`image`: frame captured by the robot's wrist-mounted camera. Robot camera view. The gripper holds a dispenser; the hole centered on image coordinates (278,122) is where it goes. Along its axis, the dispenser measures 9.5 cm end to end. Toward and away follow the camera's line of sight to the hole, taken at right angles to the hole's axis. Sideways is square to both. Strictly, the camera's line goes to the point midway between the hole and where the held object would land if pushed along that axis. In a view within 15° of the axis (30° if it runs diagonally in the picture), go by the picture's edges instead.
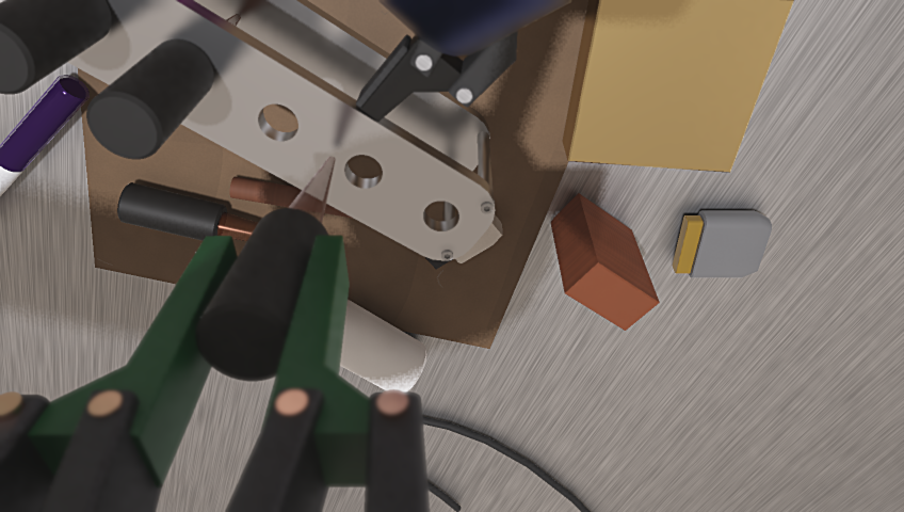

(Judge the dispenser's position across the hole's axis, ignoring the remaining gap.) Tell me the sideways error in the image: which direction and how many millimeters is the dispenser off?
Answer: Right, 19.1 mm

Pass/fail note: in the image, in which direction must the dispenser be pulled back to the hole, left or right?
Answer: Left

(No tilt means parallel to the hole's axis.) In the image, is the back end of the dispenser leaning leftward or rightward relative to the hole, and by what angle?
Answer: Leftward, 3°

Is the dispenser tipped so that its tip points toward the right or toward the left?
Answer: Its tip points toward the right.

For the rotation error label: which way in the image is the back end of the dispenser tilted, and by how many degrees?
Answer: Left, 3°

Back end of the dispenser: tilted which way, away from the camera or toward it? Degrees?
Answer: Toward the camera, 6°

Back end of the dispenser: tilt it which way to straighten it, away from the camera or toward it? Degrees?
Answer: Away from the camera, 6°

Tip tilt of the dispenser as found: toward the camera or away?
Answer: As found, the tip is tilted 6° away from the camera.
